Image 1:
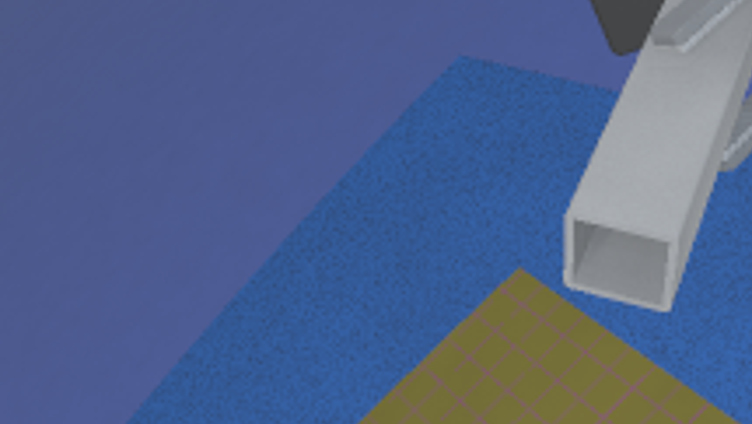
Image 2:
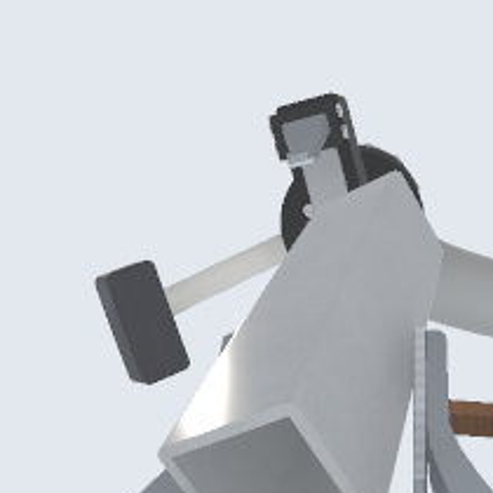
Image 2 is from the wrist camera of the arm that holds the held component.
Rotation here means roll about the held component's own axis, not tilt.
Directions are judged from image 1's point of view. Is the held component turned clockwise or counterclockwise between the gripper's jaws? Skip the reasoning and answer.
Clockwise
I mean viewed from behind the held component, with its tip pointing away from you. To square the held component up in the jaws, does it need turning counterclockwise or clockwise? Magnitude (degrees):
Clockwise, 26°
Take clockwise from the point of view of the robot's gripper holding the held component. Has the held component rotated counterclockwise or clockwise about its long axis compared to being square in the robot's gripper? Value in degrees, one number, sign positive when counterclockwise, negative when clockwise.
26
